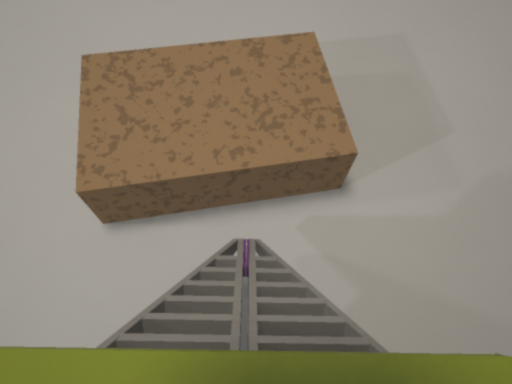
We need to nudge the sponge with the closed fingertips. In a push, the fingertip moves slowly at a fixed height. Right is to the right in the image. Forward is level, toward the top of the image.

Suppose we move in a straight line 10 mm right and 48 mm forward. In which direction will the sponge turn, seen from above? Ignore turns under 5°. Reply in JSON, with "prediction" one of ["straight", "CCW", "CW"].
{"prediction": "CCW"}
